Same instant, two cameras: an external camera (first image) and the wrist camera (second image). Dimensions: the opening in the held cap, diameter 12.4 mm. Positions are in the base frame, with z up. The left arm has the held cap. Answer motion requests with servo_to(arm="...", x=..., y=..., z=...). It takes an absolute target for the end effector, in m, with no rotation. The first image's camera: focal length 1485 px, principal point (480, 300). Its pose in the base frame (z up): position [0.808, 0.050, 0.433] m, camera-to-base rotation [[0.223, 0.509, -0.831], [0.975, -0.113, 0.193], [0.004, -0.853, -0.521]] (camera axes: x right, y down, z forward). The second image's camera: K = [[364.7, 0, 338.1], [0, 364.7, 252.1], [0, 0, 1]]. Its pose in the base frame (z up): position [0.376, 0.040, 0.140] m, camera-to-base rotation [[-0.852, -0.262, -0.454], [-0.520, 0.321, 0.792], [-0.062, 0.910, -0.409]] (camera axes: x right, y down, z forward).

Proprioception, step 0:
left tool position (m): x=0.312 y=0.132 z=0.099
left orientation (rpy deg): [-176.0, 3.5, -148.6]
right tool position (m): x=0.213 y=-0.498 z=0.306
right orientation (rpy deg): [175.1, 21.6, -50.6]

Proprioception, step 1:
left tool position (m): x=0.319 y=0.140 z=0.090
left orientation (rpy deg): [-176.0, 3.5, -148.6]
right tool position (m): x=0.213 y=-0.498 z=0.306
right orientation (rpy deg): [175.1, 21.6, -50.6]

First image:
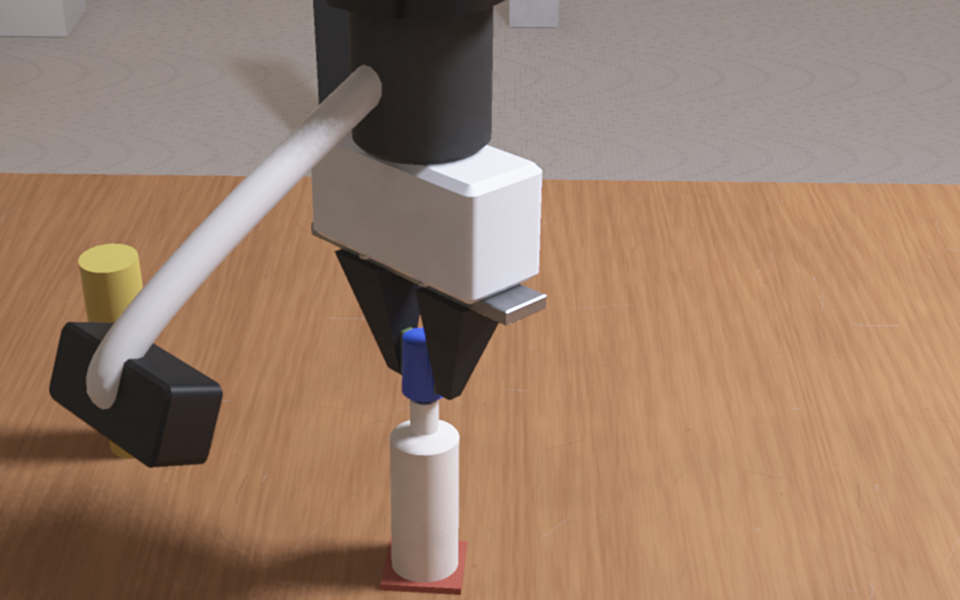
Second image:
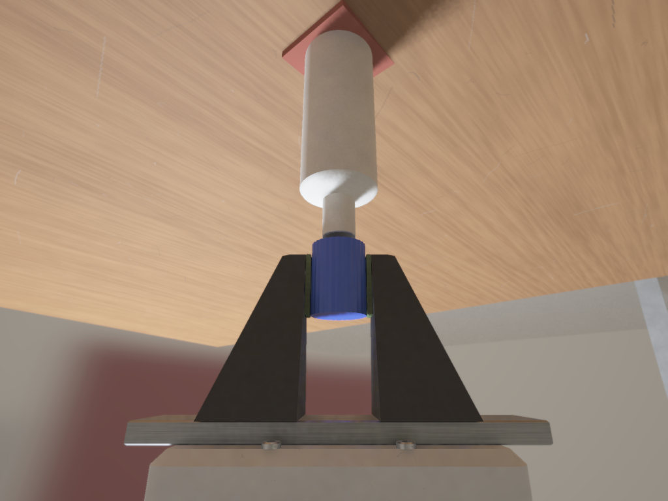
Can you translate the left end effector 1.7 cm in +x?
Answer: servo_to(arm="left", x=0.336, y=0.140, z=0.090)
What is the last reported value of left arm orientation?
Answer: [-176.0, 3.5, -148.6]
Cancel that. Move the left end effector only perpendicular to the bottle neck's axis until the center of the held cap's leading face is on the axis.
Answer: servo_to(arm="left", x=0.319, y=0.140, z=0.090)
